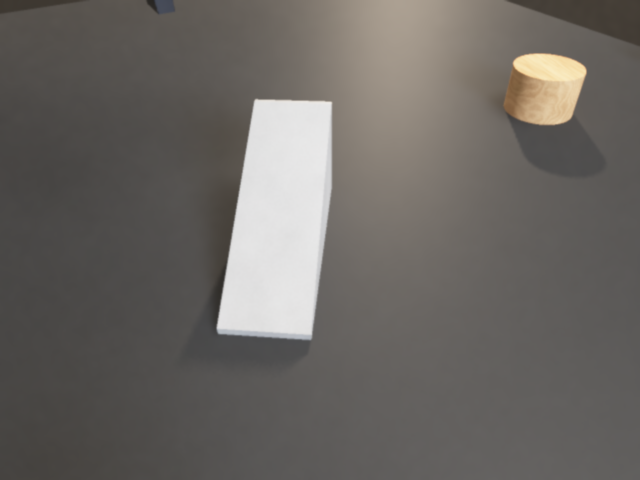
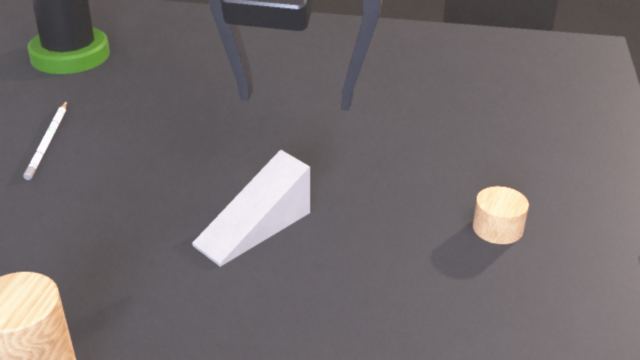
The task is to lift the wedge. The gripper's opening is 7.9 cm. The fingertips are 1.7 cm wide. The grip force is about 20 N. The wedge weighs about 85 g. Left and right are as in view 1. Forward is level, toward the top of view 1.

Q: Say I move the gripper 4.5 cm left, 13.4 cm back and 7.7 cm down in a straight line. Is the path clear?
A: Yes
